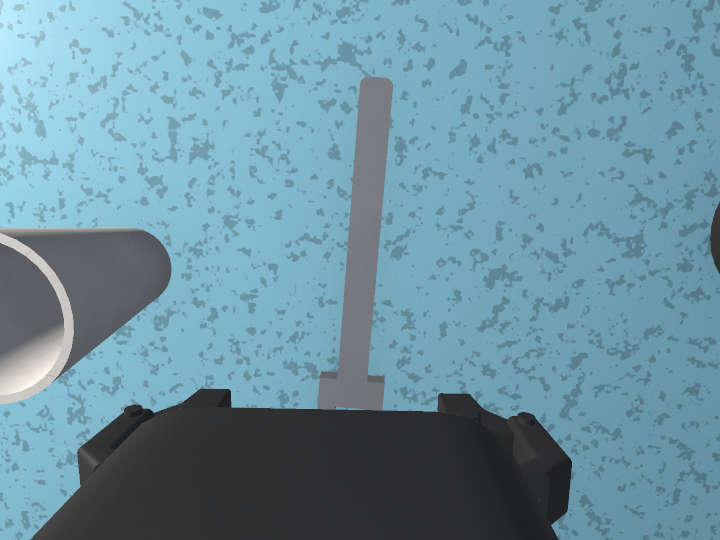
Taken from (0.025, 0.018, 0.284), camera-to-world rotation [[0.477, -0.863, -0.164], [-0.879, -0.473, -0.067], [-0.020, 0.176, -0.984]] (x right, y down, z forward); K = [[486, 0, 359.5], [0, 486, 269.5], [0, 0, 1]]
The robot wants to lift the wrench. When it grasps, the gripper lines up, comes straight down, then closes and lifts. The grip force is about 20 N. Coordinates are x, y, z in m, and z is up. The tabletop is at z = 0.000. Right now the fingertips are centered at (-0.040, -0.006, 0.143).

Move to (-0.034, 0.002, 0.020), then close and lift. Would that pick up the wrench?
No.
